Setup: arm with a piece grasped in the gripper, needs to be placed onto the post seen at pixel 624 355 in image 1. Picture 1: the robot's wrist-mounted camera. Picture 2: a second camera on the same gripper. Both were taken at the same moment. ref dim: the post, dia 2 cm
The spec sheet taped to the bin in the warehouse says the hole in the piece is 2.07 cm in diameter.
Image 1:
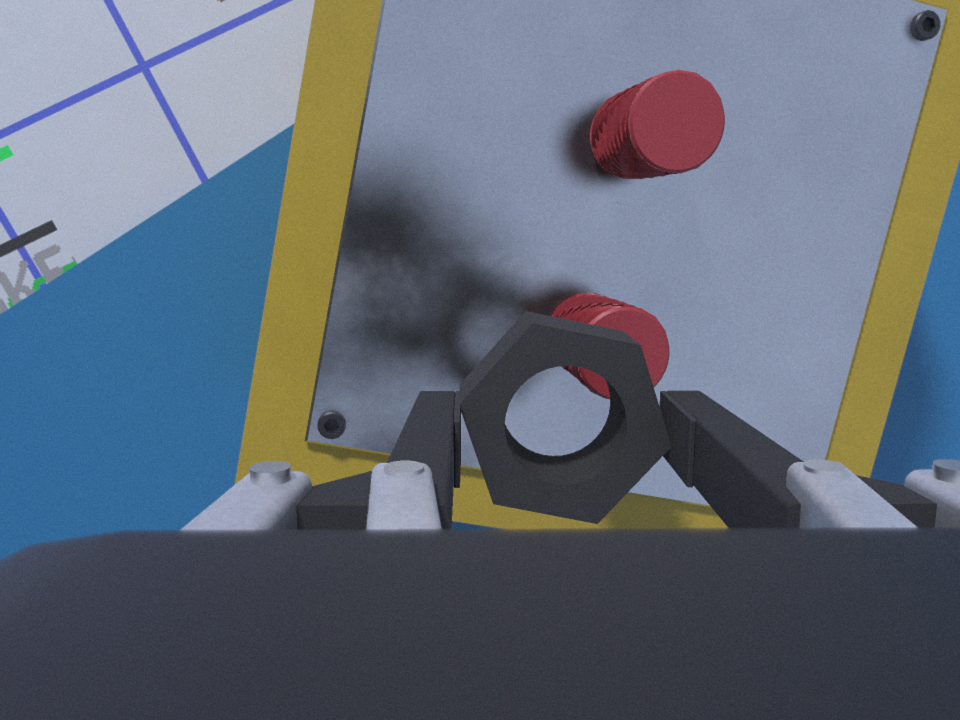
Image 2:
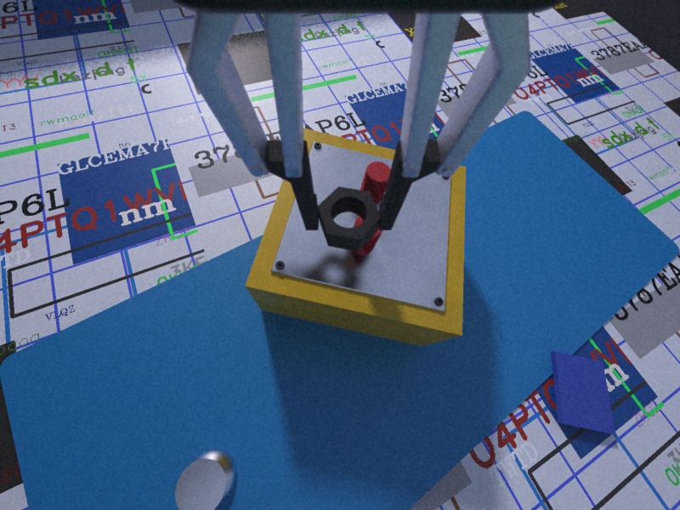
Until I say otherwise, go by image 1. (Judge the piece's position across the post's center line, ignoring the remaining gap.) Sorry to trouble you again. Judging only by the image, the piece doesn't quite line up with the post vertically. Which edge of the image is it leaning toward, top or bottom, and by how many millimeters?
Bottom, 7.4 mm

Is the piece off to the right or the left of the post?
It's off to the left.

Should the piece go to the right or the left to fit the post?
It should go to the right.

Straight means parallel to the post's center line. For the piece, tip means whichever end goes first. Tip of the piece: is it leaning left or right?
Right.
